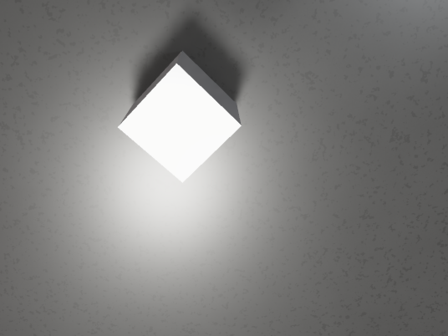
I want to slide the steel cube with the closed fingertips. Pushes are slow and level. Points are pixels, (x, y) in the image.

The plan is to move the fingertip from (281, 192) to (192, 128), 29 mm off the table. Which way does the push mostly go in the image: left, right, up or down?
left

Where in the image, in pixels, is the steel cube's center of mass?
(182, 114)

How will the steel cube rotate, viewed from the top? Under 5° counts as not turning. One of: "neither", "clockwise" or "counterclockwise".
neither
